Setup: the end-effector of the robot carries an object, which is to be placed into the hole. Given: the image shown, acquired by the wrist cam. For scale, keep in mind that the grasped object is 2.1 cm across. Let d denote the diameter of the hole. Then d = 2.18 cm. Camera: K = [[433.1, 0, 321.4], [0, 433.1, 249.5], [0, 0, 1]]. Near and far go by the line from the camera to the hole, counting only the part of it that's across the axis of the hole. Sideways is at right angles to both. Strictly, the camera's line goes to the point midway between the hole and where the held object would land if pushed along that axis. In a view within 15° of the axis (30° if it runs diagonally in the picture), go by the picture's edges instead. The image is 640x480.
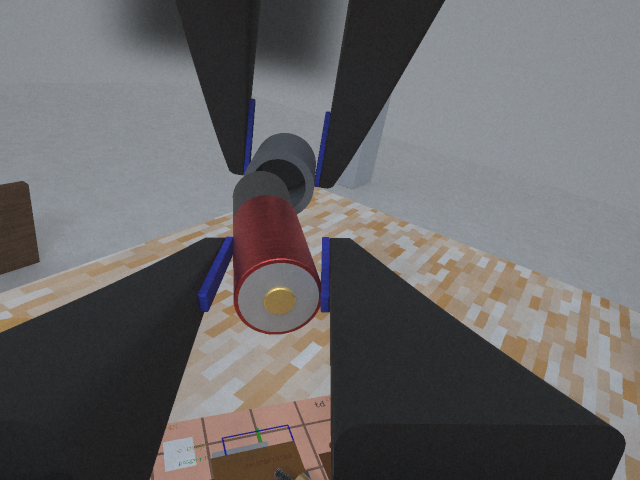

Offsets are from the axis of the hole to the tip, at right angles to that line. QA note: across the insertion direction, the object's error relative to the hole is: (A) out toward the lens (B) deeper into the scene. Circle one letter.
B
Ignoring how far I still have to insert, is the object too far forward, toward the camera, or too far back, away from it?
It's too far back.
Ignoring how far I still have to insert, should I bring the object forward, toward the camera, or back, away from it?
I should bring it forward.
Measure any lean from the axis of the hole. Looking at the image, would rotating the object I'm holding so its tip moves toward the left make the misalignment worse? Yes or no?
Yes
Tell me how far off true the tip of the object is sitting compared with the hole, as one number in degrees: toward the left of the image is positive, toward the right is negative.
10°
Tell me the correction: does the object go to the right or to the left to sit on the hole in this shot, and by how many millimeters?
To the right, 4.7 millimeters
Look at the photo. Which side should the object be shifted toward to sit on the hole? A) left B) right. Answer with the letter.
B
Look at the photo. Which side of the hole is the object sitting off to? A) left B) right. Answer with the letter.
A
